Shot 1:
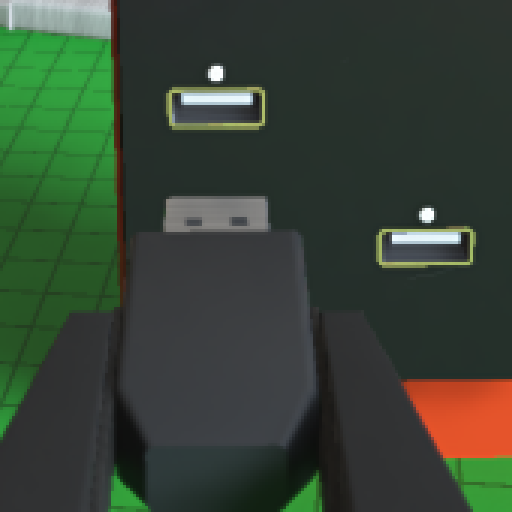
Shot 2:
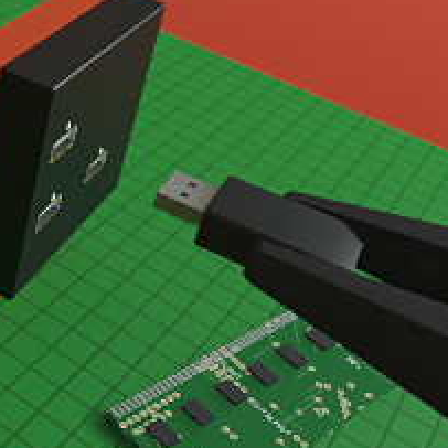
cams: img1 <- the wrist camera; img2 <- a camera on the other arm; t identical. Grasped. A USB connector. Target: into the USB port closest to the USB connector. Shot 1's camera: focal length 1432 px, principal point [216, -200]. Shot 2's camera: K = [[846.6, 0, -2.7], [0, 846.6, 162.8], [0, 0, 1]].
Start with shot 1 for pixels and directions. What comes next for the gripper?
It's lined up and straight, so push it straight in.
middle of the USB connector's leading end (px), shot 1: [216, 213]
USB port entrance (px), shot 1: [216, 108]
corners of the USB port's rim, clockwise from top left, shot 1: [171, 92], [261, 91], [261, 123], [172, 124]
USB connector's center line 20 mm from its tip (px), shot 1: [216, 313]
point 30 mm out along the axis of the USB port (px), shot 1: [216, 225]
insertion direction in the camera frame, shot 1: [0.00, -0.25, 0.97]
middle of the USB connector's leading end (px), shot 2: [163, 187]
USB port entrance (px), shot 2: [63, 143]
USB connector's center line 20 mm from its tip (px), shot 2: [244, 222]
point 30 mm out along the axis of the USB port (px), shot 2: [174, 192]
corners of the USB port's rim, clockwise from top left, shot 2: [54, 145], [76, 126], [72, 142], [50, 162]
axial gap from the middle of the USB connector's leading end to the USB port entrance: 27 mm
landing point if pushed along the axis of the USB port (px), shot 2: [63, 144]
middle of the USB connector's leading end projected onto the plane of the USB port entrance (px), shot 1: [216, 109]
